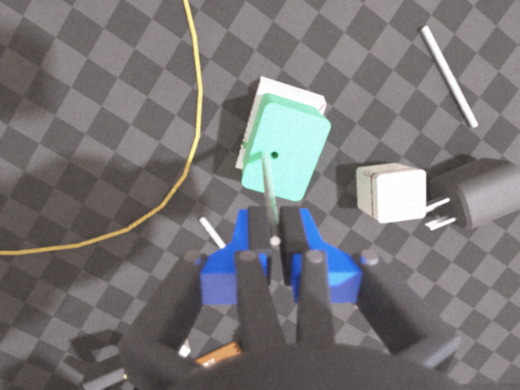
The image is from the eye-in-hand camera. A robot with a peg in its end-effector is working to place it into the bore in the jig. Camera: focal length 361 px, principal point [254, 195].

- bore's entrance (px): [274, 155]
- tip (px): [264, 155]
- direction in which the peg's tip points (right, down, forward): [-0.03, -0.51, 0.86]
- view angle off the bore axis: 19 deg
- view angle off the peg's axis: 24 deg
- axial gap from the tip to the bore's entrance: 3.3 mm
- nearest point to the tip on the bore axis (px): [274, 157]
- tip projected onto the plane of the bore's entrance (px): [264, 153]
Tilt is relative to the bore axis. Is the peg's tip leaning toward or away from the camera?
It's leaning toward the camera.
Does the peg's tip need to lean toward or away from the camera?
It needs to lean away from the camera.
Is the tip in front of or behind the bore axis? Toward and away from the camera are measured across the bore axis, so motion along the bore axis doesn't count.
in front
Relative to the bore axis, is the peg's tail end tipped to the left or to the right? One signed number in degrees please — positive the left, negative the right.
1
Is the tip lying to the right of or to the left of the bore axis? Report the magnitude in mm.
left, 4.7 mm
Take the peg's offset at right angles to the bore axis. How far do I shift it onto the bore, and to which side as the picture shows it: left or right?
4.7 mm to the right
